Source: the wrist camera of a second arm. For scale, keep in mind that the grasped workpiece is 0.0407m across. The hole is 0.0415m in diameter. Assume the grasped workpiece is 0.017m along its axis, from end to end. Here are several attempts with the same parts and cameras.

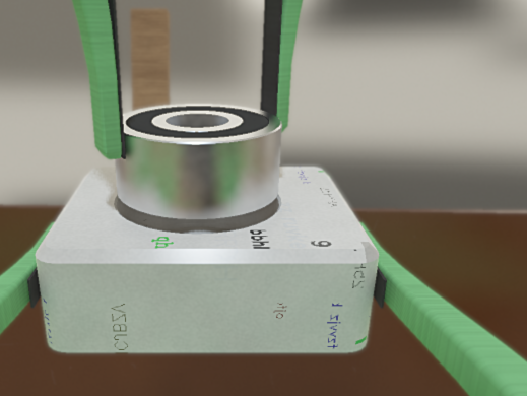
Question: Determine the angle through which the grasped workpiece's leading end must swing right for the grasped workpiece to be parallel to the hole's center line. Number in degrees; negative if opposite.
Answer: 0.0
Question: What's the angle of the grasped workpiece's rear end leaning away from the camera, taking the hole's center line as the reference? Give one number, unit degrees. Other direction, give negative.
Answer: 0.0
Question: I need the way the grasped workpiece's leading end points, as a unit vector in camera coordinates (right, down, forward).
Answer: [0.00, 0.92, 0.39]

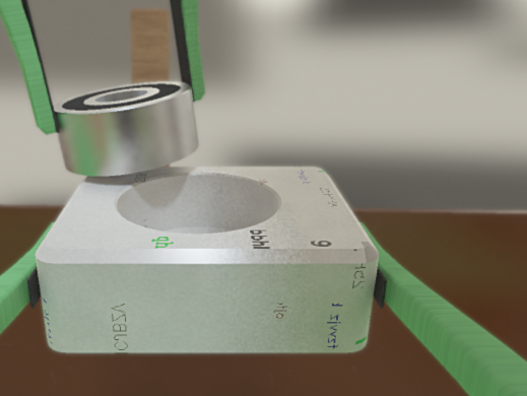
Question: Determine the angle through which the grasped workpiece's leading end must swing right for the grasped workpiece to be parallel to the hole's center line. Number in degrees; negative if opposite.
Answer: -7.3
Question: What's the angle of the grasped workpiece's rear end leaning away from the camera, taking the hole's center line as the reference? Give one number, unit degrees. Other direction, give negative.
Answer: 0.7
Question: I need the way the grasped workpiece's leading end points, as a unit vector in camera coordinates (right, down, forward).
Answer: [0.13, 0.91, 0.39]

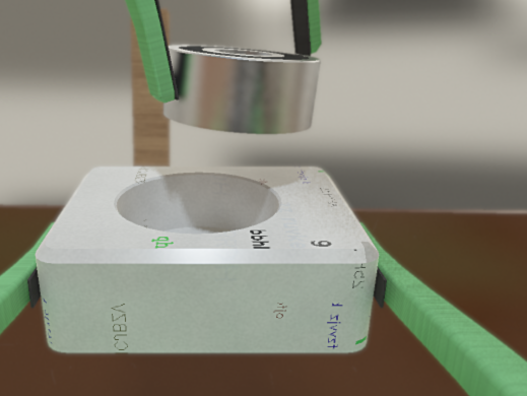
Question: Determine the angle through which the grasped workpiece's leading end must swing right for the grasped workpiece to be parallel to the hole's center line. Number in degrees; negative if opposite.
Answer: 4.2
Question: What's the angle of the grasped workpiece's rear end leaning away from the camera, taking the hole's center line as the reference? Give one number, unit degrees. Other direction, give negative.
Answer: 2.2
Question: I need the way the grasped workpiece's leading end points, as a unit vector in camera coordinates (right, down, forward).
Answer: [-0.07, 0.93, 0.36]

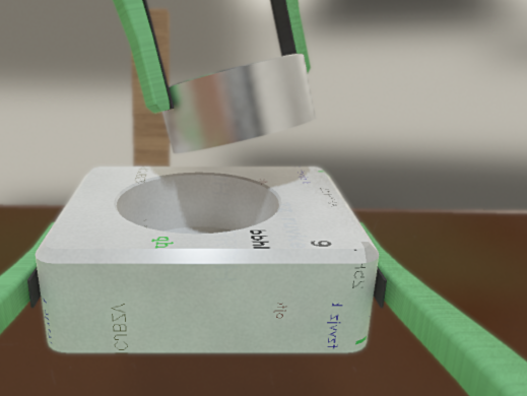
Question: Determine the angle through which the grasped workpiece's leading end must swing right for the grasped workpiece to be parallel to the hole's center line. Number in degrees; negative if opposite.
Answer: -14.1
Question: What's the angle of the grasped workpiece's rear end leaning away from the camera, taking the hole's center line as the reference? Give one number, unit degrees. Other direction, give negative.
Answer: 11.4
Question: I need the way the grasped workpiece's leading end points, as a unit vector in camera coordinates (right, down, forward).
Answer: [0.24, 0.95, 0.19]

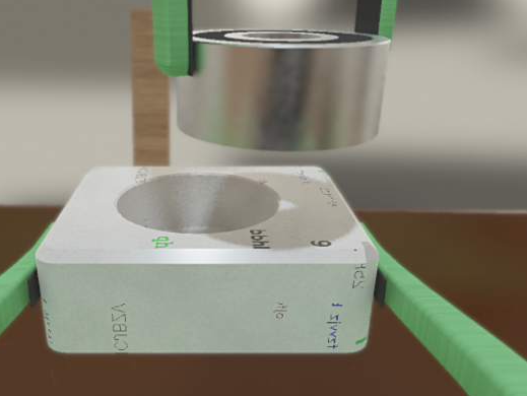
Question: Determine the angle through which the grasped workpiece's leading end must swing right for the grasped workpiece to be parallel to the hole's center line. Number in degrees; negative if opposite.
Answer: 0.4
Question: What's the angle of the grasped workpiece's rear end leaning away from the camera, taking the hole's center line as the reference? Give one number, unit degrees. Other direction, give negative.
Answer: 0.3
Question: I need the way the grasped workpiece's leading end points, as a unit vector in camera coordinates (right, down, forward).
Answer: [-0.01, 0.92, 0.39]

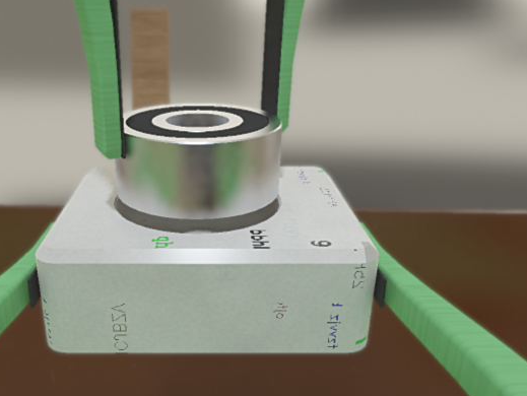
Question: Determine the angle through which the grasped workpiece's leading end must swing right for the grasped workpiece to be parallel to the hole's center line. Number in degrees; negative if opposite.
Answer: 0.0
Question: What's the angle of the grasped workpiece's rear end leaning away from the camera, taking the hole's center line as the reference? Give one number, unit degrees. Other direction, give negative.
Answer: 0.0
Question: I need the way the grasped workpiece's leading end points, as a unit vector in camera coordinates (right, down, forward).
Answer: [0.00, 0.92, 0.39]

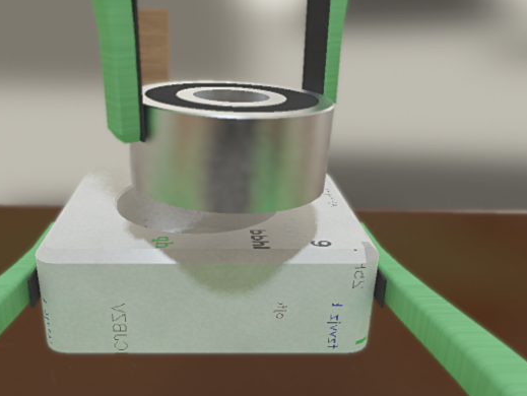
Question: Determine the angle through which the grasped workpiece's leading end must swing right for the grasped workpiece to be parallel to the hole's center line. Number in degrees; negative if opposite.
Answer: 2.2
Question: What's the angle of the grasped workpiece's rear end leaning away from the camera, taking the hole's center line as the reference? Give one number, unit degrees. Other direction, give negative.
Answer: 1.1
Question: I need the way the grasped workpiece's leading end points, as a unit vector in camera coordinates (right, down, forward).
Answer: [-0.04, 0.93, 0.38]

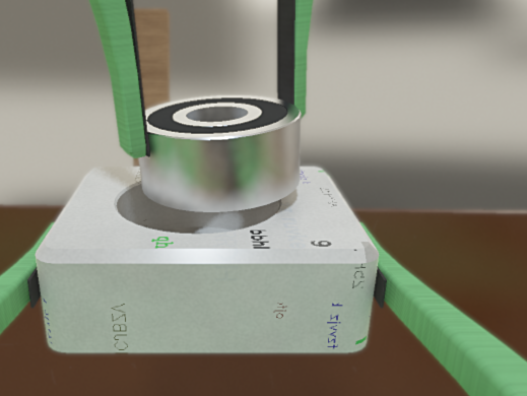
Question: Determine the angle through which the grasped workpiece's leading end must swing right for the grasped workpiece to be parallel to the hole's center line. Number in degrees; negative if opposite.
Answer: -3.4
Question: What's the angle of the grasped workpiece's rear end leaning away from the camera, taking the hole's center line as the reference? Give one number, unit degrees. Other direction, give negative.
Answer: -1.9
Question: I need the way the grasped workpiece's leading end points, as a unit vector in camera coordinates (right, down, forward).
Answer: [0.06, 0.90, 0.42]
